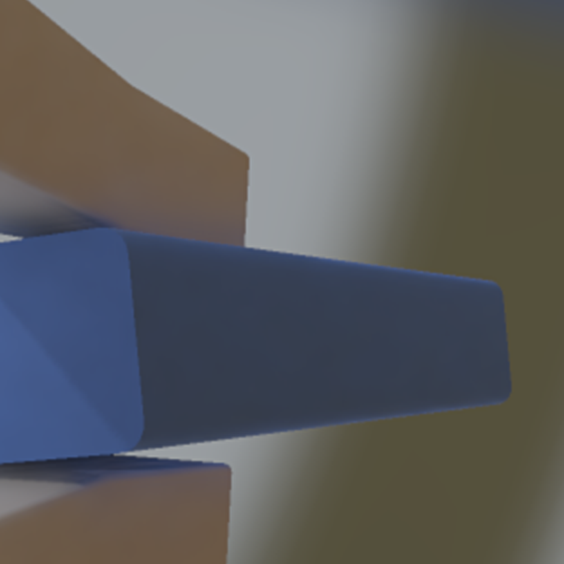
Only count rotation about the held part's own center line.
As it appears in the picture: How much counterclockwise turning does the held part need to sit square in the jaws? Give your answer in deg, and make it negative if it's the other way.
-8
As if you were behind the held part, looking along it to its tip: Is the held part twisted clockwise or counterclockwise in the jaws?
Counterclockwise
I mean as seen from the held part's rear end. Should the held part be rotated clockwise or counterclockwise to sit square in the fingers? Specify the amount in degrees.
8 degrees clockwise
